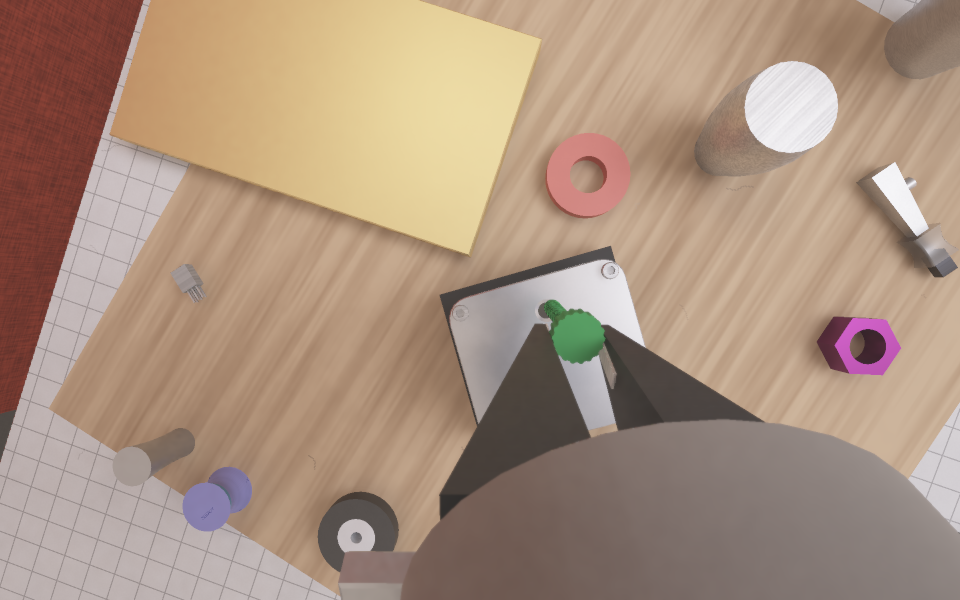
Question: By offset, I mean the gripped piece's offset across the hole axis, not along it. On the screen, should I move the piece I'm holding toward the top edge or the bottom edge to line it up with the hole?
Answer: bottom
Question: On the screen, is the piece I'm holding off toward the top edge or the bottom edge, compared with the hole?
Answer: top
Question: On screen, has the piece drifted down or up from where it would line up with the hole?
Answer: Up
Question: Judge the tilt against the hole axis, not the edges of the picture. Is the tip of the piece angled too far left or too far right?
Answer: Too far left
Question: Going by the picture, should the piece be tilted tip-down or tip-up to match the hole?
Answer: tip-down
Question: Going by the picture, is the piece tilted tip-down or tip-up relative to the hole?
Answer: tip-up
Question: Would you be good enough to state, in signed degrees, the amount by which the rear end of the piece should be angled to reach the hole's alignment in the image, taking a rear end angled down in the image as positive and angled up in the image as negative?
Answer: -8°
